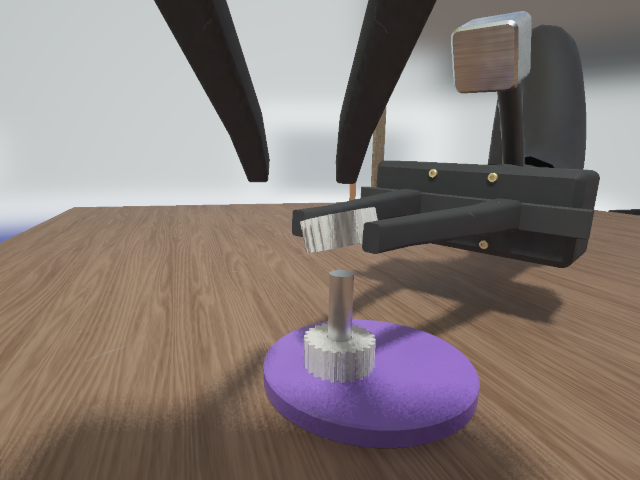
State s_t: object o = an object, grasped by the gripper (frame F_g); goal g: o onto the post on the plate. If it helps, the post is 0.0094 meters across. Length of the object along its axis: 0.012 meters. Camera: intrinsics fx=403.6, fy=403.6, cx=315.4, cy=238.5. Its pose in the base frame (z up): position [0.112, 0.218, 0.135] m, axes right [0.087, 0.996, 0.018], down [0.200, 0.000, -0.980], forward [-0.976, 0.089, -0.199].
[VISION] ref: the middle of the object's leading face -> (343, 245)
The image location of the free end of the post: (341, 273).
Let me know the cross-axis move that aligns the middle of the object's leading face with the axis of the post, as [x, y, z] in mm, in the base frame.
[-1.8, 0.0, 0.0]

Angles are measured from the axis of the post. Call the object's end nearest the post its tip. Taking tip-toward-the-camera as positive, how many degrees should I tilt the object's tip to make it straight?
-10 degrees

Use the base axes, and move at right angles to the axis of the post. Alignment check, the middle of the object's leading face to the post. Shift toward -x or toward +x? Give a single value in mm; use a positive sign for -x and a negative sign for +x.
1.8

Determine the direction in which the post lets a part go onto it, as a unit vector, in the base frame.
[0.00, 0.00, -1.00]

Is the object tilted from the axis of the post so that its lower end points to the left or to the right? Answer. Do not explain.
Right

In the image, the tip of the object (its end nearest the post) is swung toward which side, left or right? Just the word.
right

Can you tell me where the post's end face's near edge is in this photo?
(341, 276)

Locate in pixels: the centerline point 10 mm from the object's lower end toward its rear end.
(338, 219)

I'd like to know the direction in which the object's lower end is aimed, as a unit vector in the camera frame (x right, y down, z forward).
[0.19, 0.98, 0.01]

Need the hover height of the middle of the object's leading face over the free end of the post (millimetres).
11.3 mm

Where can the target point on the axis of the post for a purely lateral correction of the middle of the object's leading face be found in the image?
(342, 244)

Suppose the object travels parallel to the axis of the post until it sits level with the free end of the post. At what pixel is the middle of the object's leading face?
(342, 274)
